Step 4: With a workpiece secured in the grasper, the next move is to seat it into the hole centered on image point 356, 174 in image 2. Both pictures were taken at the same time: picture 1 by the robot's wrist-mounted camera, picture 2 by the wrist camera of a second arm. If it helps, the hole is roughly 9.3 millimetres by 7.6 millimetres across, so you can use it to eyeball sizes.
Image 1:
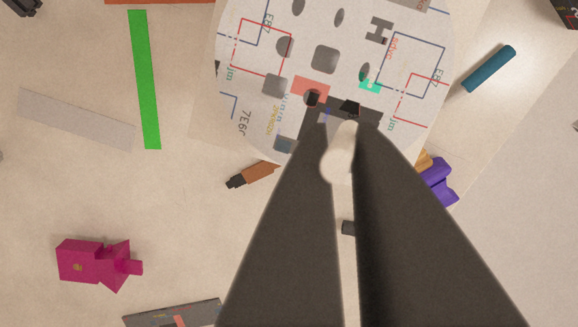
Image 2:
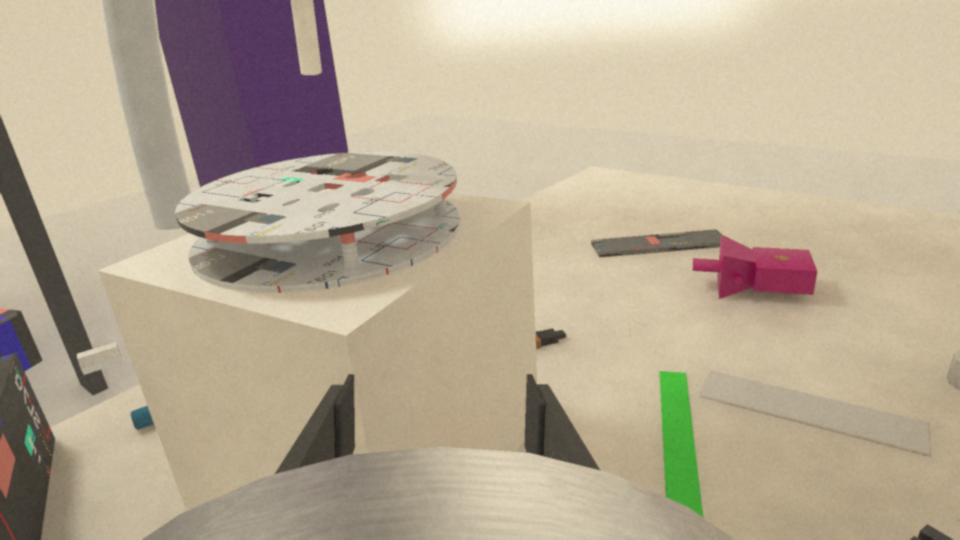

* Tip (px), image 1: (349, 130)
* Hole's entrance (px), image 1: (312, 98)
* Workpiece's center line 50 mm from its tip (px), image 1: (341, 156)
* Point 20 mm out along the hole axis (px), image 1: (312, 108)
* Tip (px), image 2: (311, 71)
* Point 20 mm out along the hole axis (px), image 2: (348, 127)
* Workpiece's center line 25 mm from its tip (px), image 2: (302, 5)
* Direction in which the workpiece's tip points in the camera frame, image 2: [-0.03, 0.82, 0.58]
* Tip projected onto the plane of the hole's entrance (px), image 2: (329, 173)
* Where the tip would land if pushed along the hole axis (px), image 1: (341, 105)
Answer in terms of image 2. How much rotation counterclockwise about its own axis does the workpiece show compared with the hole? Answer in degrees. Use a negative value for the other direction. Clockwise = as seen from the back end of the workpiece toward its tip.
4.1
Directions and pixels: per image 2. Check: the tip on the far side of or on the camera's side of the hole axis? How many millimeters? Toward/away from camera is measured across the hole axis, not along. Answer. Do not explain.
Far side, 9 mm
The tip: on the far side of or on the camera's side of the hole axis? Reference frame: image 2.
Far side
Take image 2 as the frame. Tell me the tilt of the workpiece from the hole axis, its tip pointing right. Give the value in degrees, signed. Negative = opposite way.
-2.8
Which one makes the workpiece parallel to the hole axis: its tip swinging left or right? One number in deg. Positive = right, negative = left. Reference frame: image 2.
2.8
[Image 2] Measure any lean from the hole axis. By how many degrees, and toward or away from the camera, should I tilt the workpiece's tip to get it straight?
11.6 degrees, toward the camera.
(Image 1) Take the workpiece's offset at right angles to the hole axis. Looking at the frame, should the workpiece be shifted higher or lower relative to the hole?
Higher
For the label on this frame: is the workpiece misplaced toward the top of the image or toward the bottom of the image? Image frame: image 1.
Bottom
